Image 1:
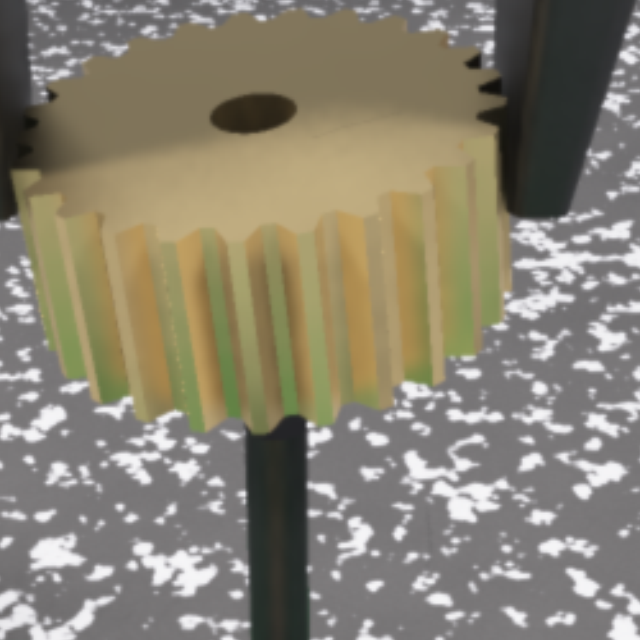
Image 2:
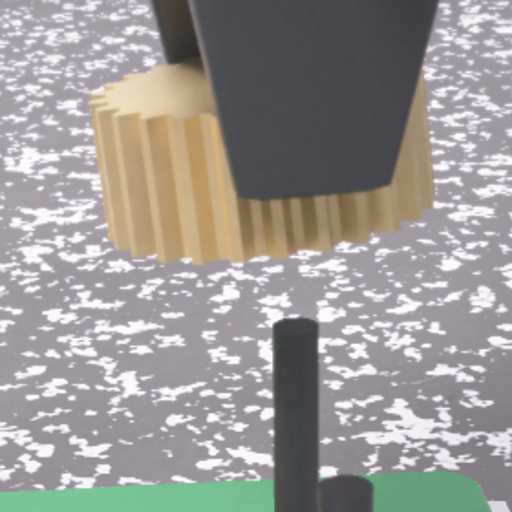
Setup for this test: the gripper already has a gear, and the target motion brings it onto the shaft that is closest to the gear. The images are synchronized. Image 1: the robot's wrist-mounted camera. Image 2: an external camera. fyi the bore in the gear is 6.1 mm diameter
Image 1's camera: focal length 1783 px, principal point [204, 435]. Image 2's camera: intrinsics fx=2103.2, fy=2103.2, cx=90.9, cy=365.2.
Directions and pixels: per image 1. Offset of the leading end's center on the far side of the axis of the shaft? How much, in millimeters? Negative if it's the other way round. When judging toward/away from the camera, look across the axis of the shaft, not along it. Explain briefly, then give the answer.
Image 1: leading end at [275, 293], shaft at [275, 423]
Image 2: leading end at [270, 215], shaft at [295, 325]
Let g be the gap along the axis, d the offset away from image 1's camera, and s the offset to the right in image 1
s ≈ 0.2 mm
In image 1 it looks 9.7 mm out along the axis: 0.86 g + 0.52 d = 9.7
In image 2 it looks -2.6 mm across the axis (right is positive): 0.98 d + 0.21 s = -2.6
Solving: g = 12.9 mm, d = -2.7 mm
Answer: -2.7

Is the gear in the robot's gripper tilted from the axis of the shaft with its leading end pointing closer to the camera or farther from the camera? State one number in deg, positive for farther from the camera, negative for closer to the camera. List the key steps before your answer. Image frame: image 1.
Leading end at [275, 293]
10 mm back along its center line: [260, 175]
If it were straight, that would be at [273, 168]
The difference has a component of 5.0 px closer to the camera
At about 5.53 px/mm, that's 5.0 / 5.53 = 0.9 mm
Its back end leans asin(0.9 / 10) = 5° that way, so its leading end points farther from the camera
Answer: 5
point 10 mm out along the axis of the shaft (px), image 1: [273, 312]
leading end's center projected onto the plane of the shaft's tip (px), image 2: [271, 328]
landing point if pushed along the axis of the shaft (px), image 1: [278, 441]

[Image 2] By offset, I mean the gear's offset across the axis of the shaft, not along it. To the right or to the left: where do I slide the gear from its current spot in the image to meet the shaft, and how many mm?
To the right, 2.6 mm

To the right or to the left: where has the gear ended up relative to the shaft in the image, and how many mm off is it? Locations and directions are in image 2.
To the left, 2.6 mm
